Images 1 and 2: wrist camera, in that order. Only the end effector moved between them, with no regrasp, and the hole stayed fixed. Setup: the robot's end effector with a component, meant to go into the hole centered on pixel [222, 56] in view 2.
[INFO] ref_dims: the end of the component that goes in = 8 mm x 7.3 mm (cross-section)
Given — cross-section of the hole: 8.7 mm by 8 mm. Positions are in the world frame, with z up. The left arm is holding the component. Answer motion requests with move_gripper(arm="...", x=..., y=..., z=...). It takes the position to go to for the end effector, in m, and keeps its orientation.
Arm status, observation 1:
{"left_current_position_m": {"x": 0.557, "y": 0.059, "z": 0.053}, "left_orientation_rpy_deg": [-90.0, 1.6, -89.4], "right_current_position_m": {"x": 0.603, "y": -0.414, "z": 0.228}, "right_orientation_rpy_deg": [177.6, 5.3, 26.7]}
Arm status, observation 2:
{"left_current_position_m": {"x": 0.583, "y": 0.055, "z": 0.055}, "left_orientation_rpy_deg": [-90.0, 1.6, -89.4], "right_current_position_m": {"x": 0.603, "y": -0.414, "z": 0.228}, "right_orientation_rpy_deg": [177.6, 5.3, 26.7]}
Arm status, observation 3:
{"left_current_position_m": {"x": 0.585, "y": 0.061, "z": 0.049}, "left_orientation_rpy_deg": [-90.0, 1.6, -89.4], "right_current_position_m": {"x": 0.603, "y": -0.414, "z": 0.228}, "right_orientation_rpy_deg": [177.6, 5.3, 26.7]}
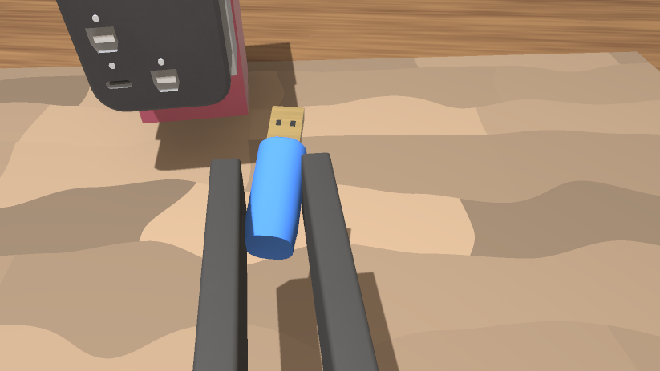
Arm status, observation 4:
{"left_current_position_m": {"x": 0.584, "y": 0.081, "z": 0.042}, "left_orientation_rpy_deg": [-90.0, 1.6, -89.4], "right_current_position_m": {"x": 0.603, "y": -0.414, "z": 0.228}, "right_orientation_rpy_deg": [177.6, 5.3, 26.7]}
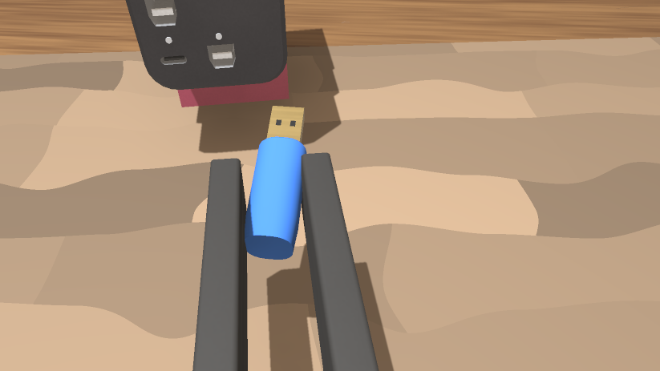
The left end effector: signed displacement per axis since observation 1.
{"x": 0.027, "y": 0.022, "z": -0.011}
